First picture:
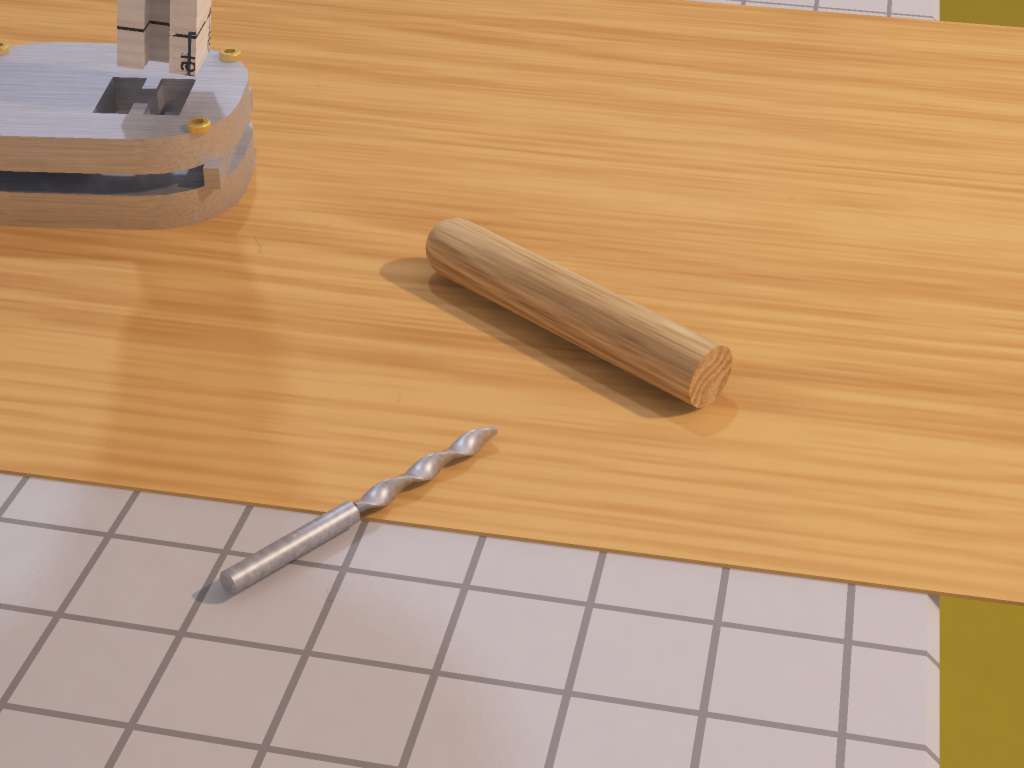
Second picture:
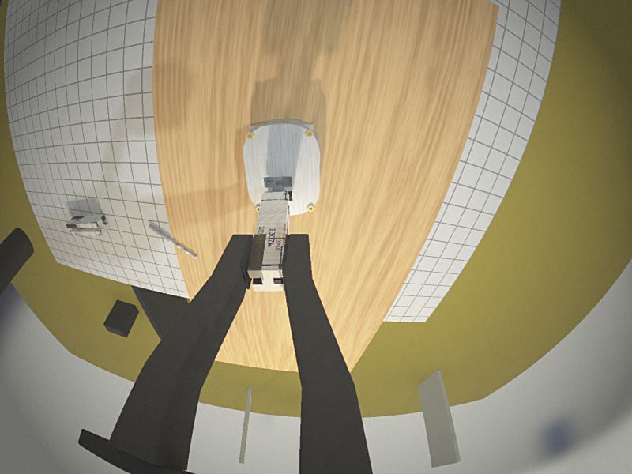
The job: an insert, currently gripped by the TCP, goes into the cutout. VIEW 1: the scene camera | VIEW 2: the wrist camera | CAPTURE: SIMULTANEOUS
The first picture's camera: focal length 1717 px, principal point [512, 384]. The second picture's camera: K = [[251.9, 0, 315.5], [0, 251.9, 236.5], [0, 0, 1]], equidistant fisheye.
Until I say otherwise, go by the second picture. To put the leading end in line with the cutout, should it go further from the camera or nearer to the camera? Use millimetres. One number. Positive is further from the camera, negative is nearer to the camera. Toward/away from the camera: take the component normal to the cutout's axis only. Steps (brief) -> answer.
The second picture: leading end at [276, 202], cutout at [278, 189]
The first picture: leading end at [164, 57], cutout at [145, 95]
Let g be the gap along the axis, d the offset away from the second picture's camera, and s the offset to the right in the second picture
s ≈ 1.3 mm
In the second picture it looks 7.6 mm out along the axis: 0.46 g + 0.89 d - 0.01 s = 7.6
In the first picture it looks 6.8 mm out along the axis: 0.91 g - 0.23 d + 0.34 s = 6.8
Solving: g = 8.1 mm, d = 4.4 mm
So: -4.4
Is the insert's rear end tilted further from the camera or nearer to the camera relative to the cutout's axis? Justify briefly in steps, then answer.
Leading end at [276, 202]
50 mm back along its center line: [269, 268]
If it were straight, that would be at [261, 260]
The difference has a component of 7.0 px further from the camera
At about 1.64 px/mm, that's 7.0 / 1.64 = 4.3 mm
Its rear end leans asin(4.3 / 50) = 5° that way, so its leading end points nearer to the camera
So: further
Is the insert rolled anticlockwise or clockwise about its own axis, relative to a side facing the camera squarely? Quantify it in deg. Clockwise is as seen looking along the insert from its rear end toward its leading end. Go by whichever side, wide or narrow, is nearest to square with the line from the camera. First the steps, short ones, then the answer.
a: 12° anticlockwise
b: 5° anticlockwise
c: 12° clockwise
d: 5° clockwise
Across its leading end, its midline runs from [264, 203] to [289, 201]
Square to the camera, that would run from [264, 200] to [289, 204]
So it's rolled about 12° anticlockwise
So: a
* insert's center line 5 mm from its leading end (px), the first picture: [164, 32]
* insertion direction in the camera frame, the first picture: [-0.01, 0.83, 0.56]
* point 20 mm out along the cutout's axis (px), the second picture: [273, 205]
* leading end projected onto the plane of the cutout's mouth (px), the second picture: [278, 196]
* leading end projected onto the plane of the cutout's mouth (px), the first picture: [168, 96]
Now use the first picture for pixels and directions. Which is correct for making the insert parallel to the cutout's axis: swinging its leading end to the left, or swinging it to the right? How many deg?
right, 7°
